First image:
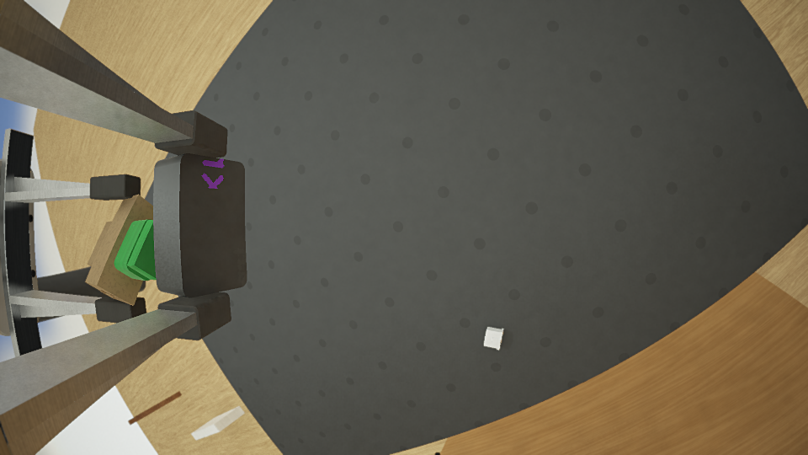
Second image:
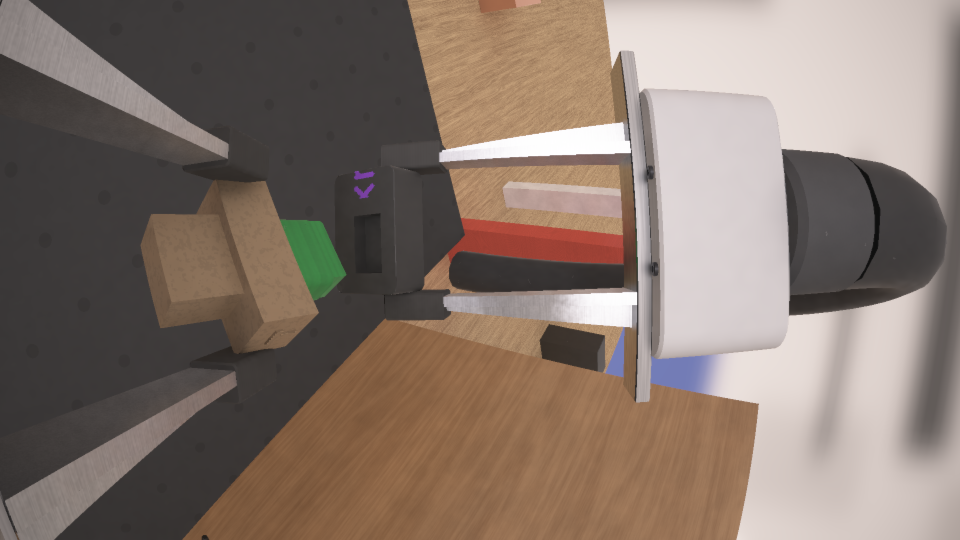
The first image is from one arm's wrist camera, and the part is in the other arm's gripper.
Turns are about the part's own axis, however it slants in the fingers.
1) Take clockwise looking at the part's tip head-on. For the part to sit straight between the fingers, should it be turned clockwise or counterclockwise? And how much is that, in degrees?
31.9° counterclockwise
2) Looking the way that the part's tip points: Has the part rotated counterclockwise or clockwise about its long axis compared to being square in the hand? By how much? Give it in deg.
31.9° counterclockwise
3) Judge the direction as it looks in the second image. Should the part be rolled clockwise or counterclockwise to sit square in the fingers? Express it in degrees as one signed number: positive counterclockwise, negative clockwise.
-31.9
